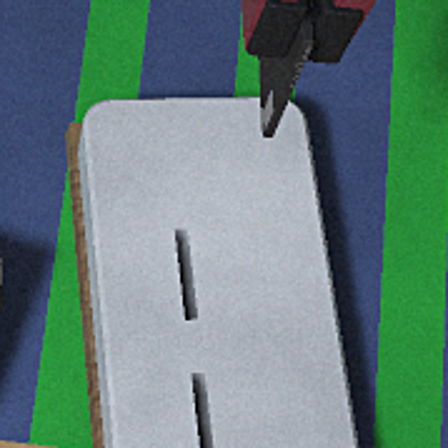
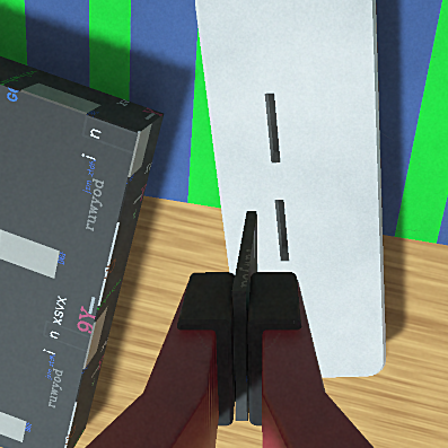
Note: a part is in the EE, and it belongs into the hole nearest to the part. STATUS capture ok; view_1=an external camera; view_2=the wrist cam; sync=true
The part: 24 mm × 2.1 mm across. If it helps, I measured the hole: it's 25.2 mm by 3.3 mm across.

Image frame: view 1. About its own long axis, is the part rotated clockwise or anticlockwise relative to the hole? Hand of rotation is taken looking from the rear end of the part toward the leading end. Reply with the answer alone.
clockwise

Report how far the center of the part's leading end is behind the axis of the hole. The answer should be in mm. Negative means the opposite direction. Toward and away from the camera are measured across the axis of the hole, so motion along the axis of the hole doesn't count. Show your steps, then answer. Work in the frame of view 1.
View 1: leading end at (264, 87), hole at (186, 273)
View 2: leading end at (252, 264), hole at (272, 128)
Let g be the gap along the axis, d the offset away from view 1's camera, and s the offset to the right in view 1
s ≈ 2.9 mm
In view 1 it looks 40.3 mm out along the axis: 0.49 g + 0.87 d - 0.01 s = 40.3
In view 2 it looks 28.4 mm out along the axis: 0.28 g - 0.96 d + 0.08 s = 28.4
Solving: g = 88.5 mm, d = -3.5 mm
=> -3.5

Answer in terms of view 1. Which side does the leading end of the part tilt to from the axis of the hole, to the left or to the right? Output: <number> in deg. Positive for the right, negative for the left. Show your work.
Leading end at (264, 87)
10 mm back along its center line: (276, 58)
If it were straight, that would be at (274, 59)
The difference has a component of 1.5 px to the right
At about 5.13 px/mm, that's 1.5 / 5.13 = 0.3 mm
Its rear end leans asin(0.3 / 10) = 2° that way, so its leading end points to the left
=> -2

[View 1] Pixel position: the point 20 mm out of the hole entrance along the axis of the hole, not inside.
(199, 234)

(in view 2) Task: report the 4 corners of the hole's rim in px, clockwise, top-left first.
(264, 93), (274, 92), (280, 162), (271, 163)

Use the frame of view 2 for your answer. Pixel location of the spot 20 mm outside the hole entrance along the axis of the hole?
(268, 145)

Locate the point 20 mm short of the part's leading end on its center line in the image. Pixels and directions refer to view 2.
(245, 317)

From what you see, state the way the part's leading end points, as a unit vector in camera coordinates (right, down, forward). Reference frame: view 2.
[0.04, -0.32, 0.95]

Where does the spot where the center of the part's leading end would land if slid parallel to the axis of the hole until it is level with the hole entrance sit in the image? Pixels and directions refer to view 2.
(277, 140)

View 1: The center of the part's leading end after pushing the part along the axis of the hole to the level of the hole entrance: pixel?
(193, 289)

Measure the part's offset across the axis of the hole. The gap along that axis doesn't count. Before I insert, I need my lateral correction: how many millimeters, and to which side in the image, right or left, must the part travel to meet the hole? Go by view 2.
2.5 mm, left
